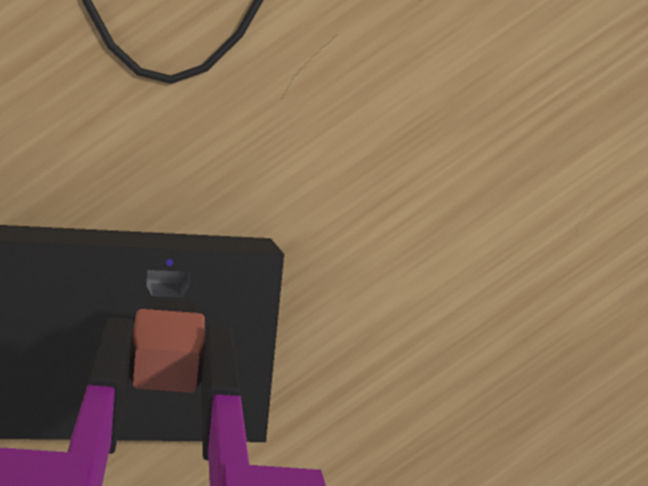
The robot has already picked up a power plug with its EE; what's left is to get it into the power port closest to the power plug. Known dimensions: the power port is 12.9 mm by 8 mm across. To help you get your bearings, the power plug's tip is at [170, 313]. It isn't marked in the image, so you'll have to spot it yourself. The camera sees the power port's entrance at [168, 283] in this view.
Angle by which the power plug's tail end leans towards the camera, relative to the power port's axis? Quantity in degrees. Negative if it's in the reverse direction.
-1

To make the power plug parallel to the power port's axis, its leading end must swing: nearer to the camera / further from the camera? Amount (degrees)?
Further, 1°

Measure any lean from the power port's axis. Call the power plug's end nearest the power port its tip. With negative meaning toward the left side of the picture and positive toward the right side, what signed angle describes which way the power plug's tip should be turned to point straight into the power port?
-6°

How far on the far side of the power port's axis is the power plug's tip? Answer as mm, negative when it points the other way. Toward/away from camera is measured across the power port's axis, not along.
2

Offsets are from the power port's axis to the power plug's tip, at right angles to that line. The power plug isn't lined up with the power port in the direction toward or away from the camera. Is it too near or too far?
Too far
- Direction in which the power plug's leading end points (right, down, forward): [-0.02, -0.19, 0.98]
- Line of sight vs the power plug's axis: 22°
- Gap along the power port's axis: 21 mm
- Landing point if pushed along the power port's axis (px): [166, 289]
